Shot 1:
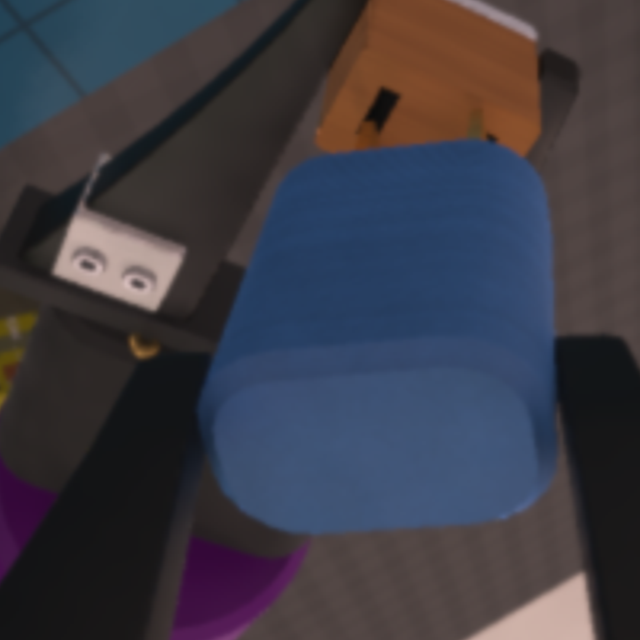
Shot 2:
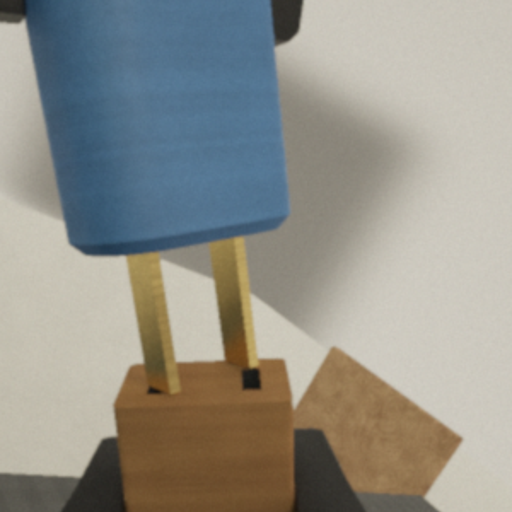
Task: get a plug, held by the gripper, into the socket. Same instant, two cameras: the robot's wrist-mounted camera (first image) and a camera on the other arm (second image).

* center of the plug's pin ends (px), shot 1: [426, 137]
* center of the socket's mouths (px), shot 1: [427, 135]
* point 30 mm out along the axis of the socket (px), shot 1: [414, 308]
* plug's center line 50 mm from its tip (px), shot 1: [380, 424]
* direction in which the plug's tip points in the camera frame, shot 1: [0.06, -0.52, 0.85]
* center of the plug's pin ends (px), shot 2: [204, 377]
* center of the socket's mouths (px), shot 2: [205, 380]
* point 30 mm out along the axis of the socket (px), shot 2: [189, 151]
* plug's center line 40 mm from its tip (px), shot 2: [158, 61]
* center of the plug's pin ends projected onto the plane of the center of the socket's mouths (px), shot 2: [204, 380]
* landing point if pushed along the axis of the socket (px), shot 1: [426, 135]

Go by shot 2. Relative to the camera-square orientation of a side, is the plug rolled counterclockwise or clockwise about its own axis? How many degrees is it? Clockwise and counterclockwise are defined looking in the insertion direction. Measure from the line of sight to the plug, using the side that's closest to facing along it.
counterclockwise, 30°

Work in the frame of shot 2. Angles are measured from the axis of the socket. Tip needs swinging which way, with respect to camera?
Away from the camera.

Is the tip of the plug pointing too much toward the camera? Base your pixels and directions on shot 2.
Yes

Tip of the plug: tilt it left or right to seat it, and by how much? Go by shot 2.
Left by 4°

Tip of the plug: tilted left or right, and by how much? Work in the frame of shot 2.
Right by 4°

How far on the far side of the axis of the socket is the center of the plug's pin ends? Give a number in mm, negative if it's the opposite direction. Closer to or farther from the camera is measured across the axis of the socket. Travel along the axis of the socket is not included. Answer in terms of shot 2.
0

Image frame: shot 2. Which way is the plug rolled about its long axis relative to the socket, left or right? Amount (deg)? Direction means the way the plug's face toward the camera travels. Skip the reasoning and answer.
right, 36°

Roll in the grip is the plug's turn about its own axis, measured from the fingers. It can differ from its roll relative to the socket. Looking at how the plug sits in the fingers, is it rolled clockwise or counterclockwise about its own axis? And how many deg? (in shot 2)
counterclockwise, 7°

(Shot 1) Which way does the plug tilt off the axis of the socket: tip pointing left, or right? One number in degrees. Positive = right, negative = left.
2

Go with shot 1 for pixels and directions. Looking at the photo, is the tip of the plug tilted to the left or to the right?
To the right.
